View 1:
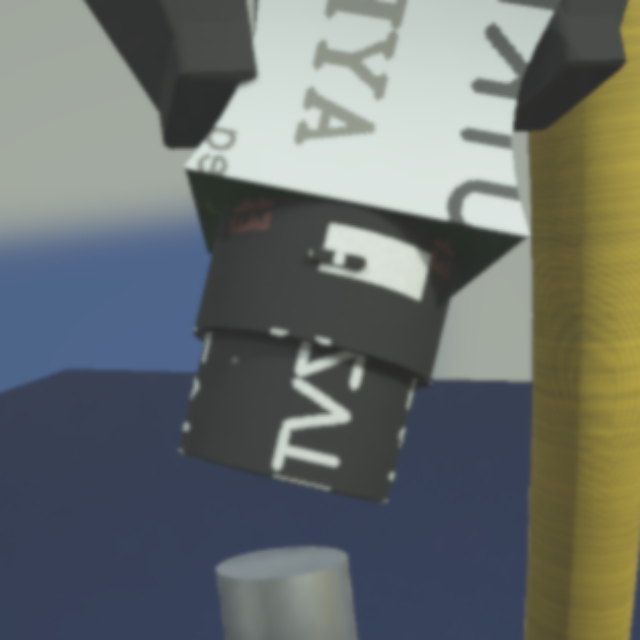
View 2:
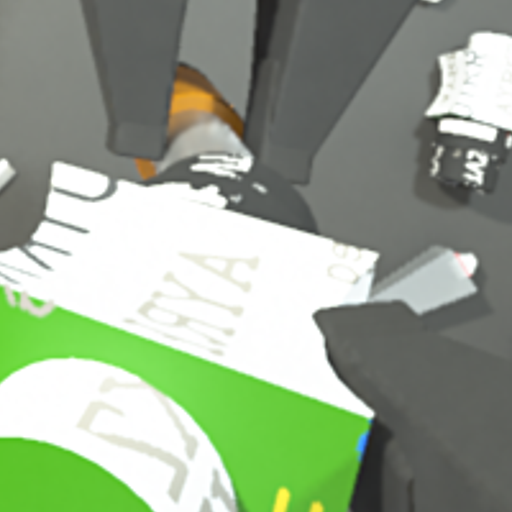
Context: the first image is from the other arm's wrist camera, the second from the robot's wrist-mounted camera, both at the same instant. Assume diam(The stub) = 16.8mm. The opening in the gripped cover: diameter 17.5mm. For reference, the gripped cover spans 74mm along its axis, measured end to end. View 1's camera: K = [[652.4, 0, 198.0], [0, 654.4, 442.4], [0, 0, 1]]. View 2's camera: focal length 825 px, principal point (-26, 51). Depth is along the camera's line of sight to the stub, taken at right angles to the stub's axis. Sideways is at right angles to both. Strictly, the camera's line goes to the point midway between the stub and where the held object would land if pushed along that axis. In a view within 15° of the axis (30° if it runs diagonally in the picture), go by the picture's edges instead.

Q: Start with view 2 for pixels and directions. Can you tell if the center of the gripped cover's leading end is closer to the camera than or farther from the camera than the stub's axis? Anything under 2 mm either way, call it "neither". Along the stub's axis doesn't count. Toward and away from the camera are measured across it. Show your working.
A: View 2: leading end at (224, 239), stub at (222, 201)
View 1: leading end at (280, 476), stub at (280, 561)
Let g be the gap along the axis, d the offset away from view 2's camera, and s the offset to the right in view 2
s ≈ -2.7 mm
In view 2 it looks 5.1 mm out along the axis: 0.38 g + 0.93 d + 0.02 s = 5.1
In view 1 it looks 11.0 mm out along the axis: 0.98 g + 0.17 d - 0.13 s = 11.0
Solving: g = 10.7 mm, d = 1.2 mm
=> neither

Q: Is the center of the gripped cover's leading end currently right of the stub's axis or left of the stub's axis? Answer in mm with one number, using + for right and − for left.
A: -2.7

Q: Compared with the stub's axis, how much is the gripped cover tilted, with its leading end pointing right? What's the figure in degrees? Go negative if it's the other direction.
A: 18

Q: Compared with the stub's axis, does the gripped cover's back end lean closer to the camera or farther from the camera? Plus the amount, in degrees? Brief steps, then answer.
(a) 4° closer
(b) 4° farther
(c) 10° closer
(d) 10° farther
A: Leading end at (224, 239)
50 mm back along its center line: (136, 411)
If it were straight, that would be at (329, 443)
The difference has a component of 84.9 px closer to the camera
At about 9.63 px/mm, that's 84.9 / 9.63 = 8.8 mm
Its back end leans asin(8.8 / 50) = 10° that way, so its leading end points farther from the camera
=> c
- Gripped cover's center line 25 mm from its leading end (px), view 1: (324, 291)
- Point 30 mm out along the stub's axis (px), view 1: (251, 328)
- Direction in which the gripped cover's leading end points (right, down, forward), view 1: [-0.23, 0.97, 0.01]
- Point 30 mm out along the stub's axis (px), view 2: (267, 279)
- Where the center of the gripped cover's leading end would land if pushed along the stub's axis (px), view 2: (211, 214)
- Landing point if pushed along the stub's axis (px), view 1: (290, 556)

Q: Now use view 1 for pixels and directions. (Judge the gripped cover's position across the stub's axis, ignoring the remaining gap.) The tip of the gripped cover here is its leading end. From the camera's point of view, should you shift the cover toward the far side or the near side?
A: The near side

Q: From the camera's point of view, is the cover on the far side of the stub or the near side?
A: The far side
